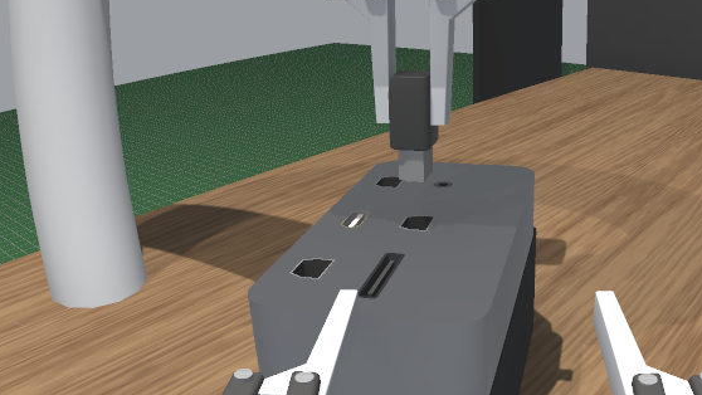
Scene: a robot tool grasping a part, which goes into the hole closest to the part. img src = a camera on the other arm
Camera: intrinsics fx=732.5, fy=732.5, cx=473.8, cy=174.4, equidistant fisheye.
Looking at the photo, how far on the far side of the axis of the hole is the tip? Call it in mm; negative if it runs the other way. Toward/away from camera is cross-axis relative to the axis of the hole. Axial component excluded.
0.0
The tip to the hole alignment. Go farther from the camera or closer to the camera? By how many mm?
0.0 mm
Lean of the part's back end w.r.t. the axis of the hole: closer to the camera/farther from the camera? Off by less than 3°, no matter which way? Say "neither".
neither
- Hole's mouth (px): (416, 222)
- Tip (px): (415, 176)
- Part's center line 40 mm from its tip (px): (413, 75)
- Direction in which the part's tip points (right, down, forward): [0.00, 0.95, 0.30]
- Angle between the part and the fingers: 2°
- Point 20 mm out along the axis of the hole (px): (415, 175)
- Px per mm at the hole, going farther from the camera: 0.9
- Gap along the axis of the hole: 19.4 mm
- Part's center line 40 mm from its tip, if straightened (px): (412, 75)
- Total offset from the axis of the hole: 0.0 mm
